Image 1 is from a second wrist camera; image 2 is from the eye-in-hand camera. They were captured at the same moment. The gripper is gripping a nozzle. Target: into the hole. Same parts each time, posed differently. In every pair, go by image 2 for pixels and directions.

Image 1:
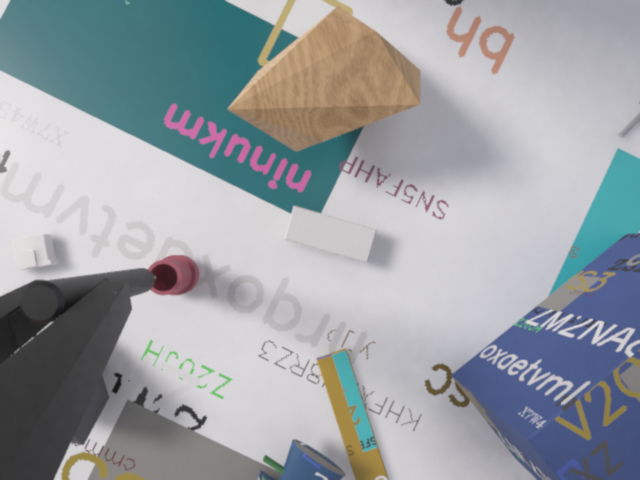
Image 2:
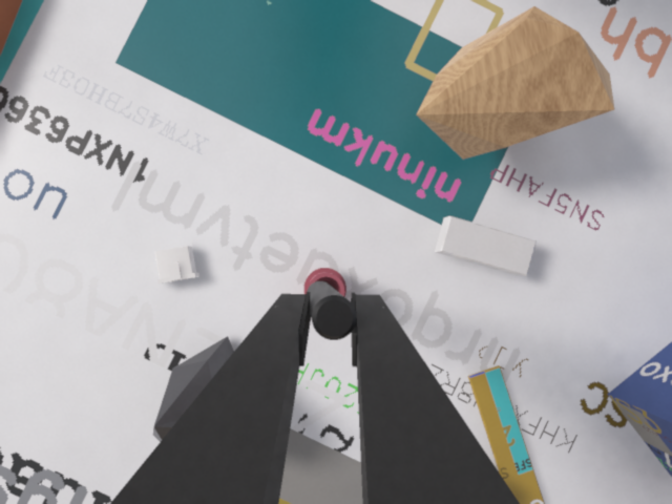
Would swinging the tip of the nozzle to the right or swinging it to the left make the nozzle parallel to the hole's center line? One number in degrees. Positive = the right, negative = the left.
2
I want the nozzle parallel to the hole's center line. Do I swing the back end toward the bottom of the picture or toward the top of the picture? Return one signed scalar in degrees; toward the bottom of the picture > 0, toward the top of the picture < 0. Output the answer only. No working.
0
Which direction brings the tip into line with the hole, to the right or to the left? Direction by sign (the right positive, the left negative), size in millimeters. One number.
3.5
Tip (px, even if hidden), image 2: (317, 291)
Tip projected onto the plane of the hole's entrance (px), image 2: (317, 291)

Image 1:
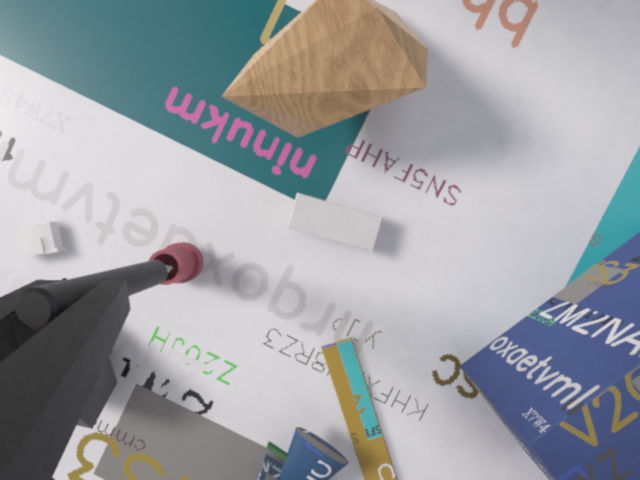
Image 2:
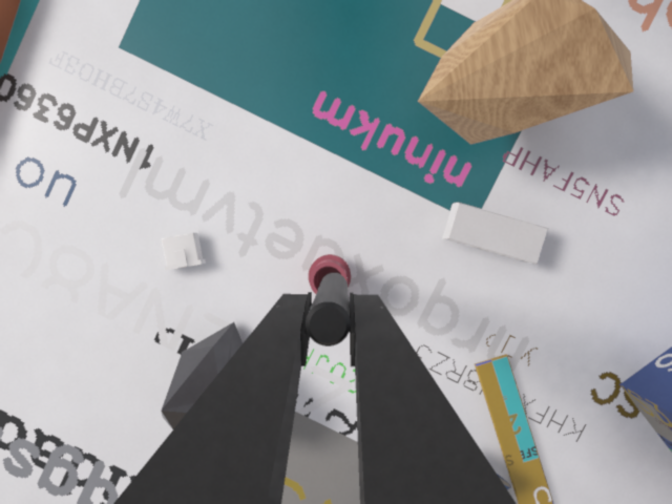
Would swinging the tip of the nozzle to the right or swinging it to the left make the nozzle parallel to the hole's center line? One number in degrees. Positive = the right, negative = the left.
0
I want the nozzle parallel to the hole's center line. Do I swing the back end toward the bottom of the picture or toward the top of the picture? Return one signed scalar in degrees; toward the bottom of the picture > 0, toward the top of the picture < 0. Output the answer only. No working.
0
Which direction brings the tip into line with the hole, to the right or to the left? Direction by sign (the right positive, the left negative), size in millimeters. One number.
-2.8
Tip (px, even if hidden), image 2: (334, 281)
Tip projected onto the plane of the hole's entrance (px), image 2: (334, 281)

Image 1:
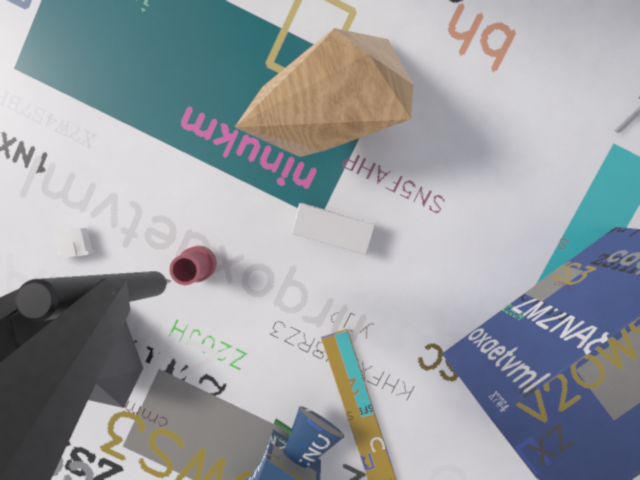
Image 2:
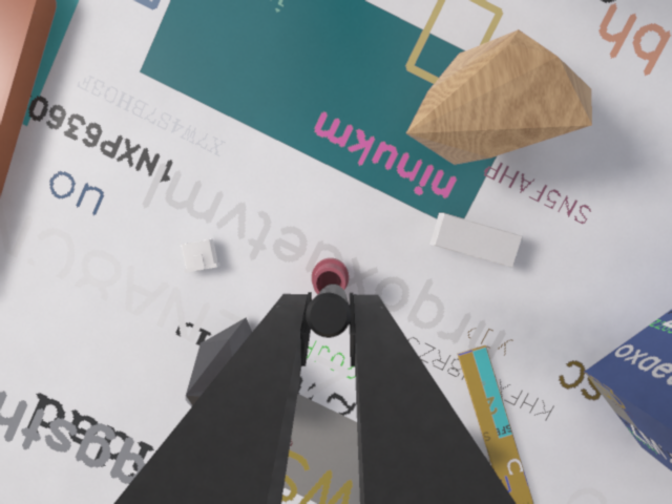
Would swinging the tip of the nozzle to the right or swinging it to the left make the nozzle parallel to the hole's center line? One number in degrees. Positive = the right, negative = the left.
0
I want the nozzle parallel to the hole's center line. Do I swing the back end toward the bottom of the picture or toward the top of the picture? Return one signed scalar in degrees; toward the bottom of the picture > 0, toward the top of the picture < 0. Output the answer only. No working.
8
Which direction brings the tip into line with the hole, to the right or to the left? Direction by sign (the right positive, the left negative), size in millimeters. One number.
-2.9
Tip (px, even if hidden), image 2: (333, 295)
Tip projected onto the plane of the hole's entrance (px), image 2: (335, 284)

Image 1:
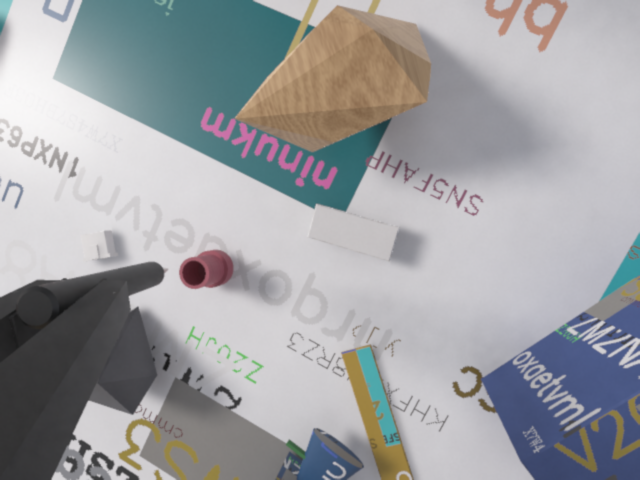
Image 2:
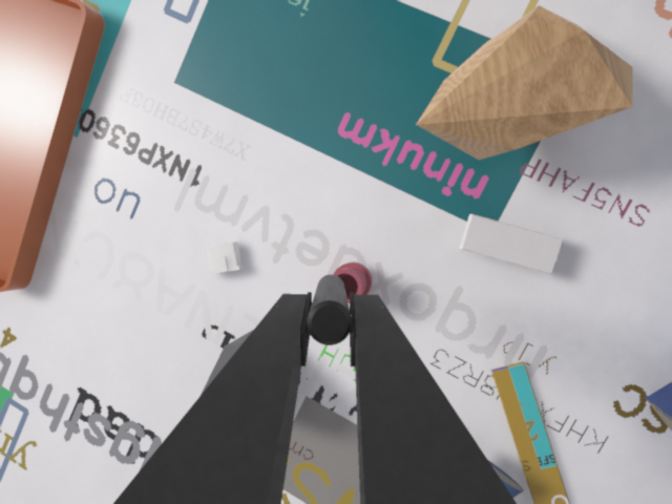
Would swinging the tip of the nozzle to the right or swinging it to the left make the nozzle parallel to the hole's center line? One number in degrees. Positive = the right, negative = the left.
11
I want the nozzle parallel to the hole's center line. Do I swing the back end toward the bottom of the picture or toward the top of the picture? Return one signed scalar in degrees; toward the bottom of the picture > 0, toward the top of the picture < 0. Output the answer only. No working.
0
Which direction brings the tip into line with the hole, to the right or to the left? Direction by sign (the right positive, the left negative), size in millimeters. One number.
2.4
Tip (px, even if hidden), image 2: (330, 282)
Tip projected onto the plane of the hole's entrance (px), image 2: (339, 278)
